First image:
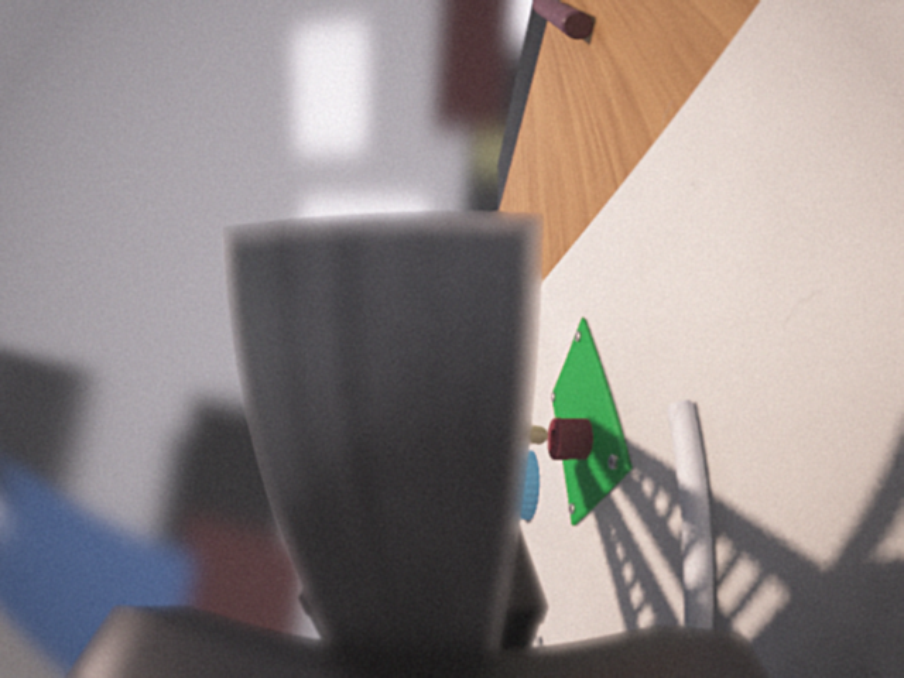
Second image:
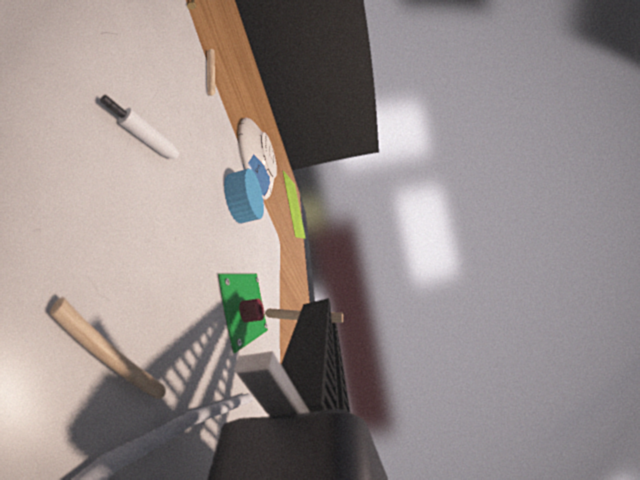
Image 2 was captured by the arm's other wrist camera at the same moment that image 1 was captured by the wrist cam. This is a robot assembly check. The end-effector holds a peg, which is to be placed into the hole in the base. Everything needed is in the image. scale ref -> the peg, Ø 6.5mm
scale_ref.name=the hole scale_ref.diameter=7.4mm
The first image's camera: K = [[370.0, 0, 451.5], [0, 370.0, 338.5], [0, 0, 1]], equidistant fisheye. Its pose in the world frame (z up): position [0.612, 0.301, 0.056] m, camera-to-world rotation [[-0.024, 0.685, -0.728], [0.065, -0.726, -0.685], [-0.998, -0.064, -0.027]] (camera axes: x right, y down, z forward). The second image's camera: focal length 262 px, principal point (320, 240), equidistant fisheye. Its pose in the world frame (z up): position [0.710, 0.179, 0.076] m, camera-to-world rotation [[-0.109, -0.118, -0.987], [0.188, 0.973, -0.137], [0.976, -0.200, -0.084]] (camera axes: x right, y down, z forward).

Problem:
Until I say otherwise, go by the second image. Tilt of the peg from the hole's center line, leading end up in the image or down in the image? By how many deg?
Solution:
13 deg up
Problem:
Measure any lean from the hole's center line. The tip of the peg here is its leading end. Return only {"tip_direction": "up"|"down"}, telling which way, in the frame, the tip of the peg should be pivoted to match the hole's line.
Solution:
{"tip_direction": "down"}
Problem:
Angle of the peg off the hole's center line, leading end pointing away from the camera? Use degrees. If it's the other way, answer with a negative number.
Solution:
+1
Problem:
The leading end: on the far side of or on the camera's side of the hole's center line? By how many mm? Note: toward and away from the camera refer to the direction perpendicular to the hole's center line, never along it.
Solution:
0.3 mm to the camera's side
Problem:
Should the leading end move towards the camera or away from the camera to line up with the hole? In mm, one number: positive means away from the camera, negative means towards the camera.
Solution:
+0.3
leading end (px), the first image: (546, 436)
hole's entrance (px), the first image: (552, 438)
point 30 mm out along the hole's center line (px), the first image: (467, 436)
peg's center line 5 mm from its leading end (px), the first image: (534, 434)
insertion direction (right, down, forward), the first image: [1.00, 0.06, 0.03]
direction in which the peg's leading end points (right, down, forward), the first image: [0.96, 0.20, 0.20]
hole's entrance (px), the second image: (260, 309)
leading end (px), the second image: (265, 312)
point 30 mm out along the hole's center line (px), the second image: (304, 302)
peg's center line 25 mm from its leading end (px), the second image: (302, 315)
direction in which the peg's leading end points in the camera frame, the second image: [-0.99, -0.01, 0.14]
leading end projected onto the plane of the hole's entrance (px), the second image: (261, 313)
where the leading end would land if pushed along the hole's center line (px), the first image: (555, 436)
